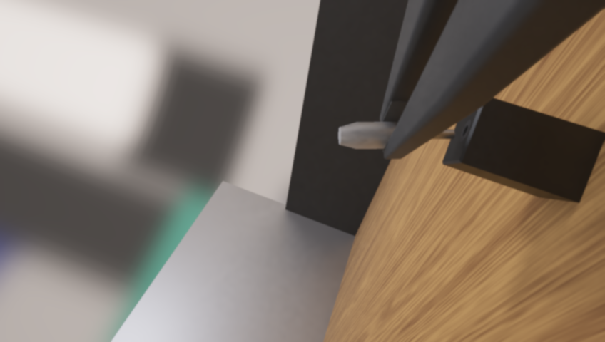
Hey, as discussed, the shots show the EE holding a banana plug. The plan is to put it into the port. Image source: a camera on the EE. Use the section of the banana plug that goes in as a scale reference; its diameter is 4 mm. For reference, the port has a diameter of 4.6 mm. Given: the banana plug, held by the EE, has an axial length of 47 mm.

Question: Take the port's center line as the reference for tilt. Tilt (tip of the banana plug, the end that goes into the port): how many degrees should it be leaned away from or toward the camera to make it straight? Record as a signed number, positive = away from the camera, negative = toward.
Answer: -13°

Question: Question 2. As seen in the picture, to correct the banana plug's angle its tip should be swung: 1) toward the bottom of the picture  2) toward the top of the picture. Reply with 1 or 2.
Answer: 1

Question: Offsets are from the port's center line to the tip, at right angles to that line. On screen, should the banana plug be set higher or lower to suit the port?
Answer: higher
